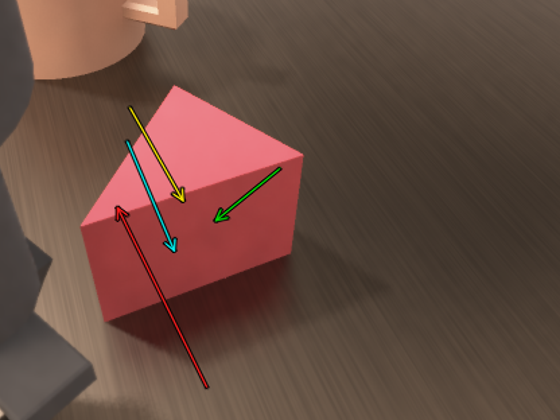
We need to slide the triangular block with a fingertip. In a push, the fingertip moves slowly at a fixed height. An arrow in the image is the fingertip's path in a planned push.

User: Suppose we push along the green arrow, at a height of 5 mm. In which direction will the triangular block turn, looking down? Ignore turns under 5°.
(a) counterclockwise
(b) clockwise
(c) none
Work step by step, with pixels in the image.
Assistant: The push goes from (279, 168) to (215, 220).
In the image, it goes mostly left.
The center of mass is at (191, 203). Projected to the push's height, it's at (193, 238).
The push's line passes through the center of mass.
Pushing left, through the center of mass, slides it with almost no turn.
Answer: c
